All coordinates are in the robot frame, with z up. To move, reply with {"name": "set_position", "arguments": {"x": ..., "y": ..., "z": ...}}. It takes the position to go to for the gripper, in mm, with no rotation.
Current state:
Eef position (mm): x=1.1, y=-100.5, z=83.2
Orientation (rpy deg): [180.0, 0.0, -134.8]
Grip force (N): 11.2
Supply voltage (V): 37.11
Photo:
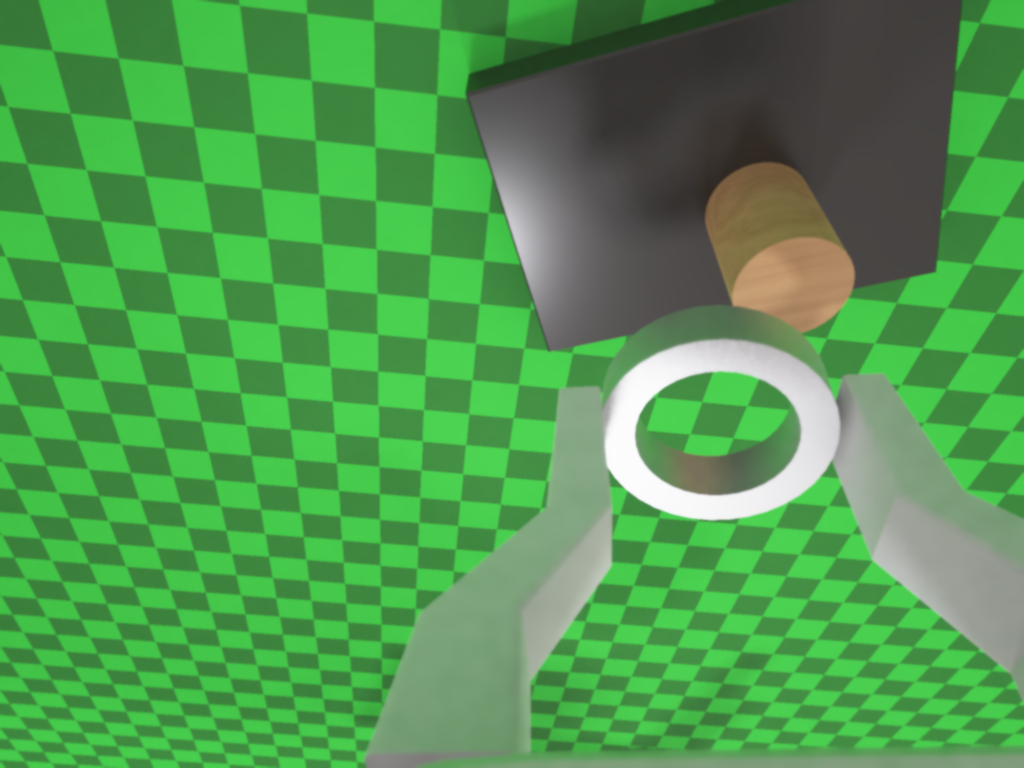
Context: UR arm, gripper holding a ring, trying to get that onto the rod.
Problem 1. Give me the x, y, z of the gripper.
x=1.1, y=-100.5, z=83.2

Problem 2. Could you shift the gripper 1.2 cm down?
{"name": "set_position", "arguments": {"x": 1.1, "y": -100.5, "z": 71.2}}
